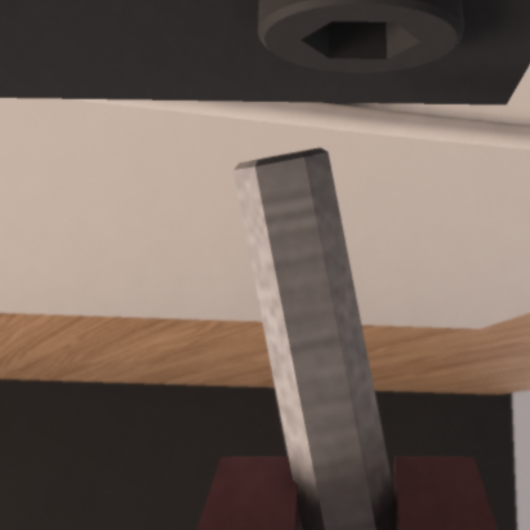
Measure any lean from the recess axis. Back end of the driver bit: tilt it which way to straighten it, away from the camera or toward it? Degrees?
Toward the camera, 16.5°
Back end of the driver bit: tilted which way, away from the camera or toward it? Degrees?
Away from the camera, 16.5°
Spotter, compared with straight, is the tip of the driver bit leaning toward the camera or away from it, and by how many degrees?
Toward the camera, 16.5°
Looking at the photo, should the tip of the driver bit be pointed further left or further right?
It should be pointed further right.
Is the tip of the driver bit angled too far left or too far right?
Too far left
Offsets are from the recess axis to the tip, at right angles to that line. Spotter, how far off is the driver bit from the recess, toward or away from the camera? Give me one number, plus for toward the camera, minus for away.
-9.7 mm
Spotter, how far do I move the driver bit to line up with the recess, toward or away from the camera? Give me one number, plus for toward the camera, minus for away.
+9.7 mm
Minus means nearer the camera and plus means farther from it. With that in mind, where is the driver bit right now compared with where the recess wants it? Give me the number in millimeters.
+9.7 mm
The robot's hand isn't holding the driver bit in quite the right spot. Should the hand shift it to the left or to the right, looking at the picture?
It should shift it to the right.
